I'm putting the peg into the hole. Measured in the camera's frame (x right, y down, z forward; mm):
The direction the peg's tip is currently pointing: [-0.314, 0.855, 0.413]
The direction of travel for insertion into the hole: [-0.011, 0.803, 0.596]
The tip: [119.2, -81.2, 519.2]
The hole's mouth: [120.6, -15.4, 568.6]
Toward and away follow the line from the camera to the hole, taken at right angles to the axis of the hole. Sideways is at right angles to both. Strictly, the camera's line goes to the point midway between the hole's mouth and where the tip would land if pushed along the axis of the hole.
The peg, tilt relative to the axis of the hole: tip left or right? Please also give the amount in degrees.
14 deg left
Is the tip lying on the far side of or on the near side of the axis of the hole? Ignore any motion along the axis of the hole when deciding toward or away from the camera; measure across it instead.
near side
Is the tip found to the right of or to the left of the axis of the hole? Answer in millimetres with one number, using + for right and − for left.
-2.1
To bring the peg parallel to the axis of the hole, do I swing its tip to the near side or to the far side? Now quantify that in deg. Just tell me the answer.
15 deg to the far side
